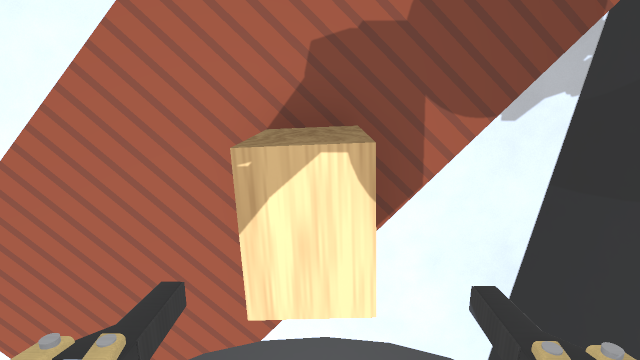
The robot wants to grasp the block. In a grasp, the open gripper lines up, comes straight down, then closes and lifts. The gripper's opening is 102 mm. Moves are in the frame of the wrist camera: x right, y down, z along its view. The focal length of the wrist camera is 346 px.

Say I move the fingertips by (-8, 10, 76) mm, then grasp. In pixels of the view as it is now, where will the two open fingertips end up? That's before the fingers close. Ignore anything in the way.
(222, 268) and (398, 270)

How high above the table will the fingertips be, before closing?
45 mm

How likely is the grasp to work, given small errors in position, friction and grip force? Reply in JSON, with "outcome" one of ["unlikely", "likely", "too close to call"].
{"outcome": "likely"}

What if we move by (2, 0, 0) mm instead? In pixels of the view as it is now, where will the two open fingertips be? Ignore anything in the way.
(191, 293) and (475, 297)

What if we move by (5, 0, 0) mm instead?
(198, 293) and (483, 297)
